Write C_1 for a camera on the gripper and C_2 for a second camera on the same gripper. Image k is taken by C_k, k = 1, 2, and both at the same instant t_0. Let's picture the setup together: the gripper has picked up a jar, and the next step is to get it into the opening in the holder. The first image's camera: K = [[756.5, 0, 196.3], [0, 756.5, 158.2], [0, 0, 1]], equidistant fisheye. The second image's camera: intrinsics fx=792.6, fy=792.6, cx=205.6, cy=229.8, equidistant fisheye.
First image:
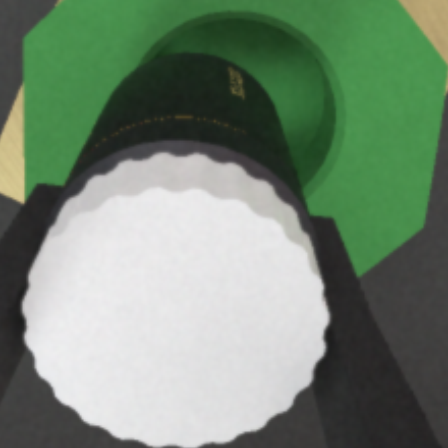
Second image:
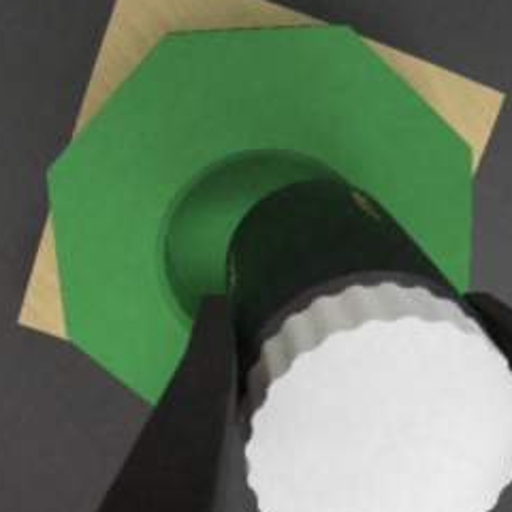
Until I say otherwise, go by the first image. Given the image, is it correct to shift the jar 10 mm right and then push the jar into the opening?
Yes. It's already straight, so go ahead.
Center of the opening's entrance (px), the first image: [234, 122]
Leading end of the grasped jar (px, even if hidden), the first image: [190, 140]
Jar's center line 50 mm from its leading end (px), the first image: [181, 242]
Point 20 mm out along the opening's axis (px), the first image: [238, 150]
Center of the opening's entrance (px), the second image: [266, 258]
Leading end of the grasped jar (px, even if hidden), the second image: [315, 266]
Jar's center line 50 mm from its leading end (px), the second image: [356, 367]
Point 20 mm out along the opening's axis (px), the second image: [273, 288]
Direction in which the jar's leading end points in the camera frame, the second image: [0.00, -0.27, 0.96]
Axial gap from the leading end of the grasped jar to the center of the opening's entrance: 11 mm
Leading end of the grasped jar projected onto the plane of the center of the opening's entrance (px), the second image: [308, 250]
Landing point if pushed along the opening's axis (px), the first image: [191, 125]
